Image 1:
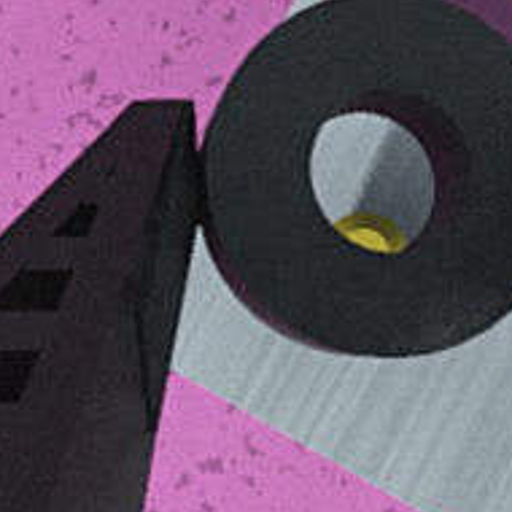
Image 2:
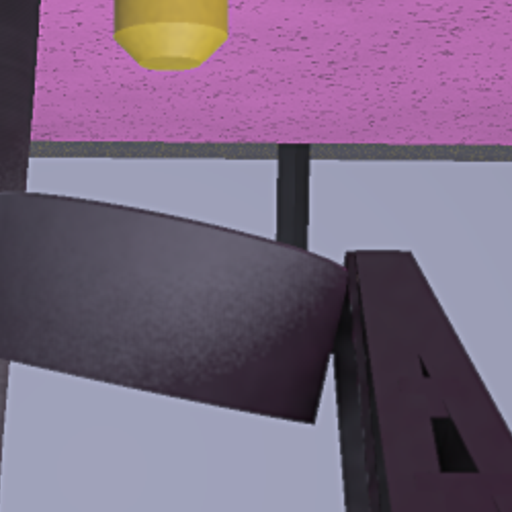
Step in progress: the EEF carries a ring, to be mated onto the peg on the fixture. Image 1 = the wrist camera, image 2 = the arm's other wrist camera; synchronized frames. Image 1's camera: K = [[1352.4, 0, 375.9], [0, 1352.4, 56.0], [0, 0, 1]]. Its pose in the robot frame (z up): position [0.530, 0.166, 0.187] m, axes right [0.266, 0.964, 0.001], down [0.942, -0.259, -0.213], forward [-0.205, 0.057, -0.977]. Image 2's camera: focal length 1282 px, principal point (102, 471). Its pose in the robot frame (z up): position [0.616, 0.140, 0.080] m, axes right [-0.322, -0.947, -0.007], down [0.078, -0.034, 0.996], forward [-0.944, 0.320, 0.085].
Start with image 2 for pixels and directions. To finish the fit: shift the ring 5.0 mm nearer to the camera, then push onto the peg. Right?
Not yet. Swing the ring's tail end 12 degrees to the right, pivoting on its leading end. Then make that move, and slide it straight on.
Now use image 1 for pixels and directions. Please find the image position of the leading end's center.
(362, 186)
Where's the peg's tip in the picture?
(363, 254)
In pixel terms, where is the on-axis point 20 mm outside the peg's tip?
(361, 236)
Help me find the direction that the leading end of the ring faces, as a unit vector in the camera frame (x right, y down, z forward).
[-0.20, 0.20, 0.96]
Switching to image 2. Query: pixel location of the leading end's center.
(169, 235)
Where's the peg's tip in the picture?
(170, 63)
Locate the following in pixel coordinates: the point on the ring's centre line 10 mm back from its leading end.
(142, 358)
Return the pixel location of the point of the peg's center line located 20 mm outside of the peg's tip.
(167, 331)
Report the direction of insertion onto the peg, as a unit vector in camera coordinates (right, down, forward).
[0.01, -1.00, -0.09]
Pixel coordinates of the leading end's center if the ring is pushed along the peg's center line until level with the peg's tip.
(171, 78)
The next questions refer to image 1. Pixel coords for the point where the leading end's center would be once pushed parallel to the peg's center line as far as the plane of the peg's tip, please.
(363, 201)
